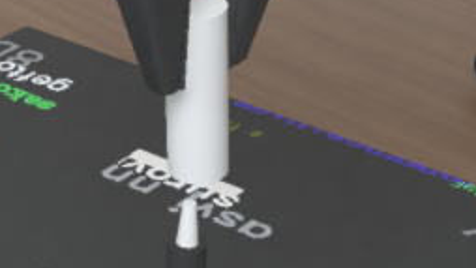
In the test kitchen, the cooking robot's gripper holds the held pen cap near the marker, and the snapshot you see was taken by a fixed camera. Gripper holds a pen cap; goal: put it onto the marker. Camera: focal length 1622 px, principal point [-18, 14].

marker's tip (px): [189, 203]
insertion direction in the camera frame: [-0.01, 0.92, 0.39]
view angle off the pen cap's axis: 57°
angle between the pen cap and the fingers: 6°
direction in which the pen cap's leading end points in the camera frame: [0.08, 0.88, 0.46]

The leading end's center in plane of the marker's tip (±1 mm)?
no
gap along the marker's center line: 9 mm
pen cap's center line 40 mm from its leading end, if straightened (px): [209, 1]
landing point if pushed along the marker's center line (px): [195, 203]

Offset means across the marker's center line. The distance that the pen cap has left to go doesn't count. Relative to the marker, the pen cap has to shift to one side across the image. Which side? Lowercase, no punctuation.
left

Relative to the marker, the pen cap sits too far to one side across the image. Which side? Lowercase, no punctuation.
right

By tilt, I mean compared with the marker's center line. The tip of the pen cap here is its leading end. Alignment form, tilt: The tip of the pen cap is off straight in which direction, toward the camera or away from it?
The tip is off straight by 5° away from the camera.

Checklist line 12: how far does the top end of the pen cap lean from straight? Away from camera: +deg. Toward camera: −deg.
-5°

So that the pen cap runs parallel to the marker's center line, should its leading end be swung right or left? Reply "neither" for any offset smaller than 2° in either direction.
left

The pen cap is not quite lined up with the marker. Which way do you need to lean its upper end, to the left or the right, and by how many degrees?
To the right, 4°
